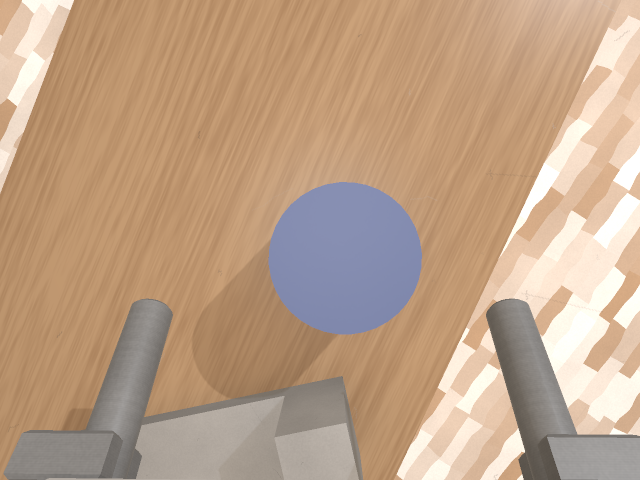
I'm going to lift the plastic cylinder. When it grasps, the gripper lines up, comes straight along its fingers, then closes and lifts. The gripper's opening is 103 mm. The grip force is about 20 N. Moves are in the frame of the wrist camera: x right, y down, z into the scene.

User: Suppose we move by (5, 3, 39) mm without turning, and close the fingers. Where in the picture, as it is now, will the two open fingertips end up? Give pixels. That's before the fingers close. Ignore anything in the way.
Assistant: (217, 299) and (460, 299)

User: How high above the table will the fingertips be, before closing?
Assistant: 34 mm

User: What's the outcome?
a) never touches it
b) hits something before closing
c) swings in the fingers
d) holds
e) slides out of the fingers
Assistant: e

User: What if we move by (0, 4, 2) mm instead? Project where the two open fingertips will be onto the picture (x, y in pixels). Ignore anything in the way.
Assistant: (174, 320) and (484, 320)

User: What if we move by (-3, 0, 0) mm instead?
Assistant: (164, 308) and (478, 308)

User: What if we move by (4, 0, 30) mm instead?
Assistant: (208, 296) and (465, 296)
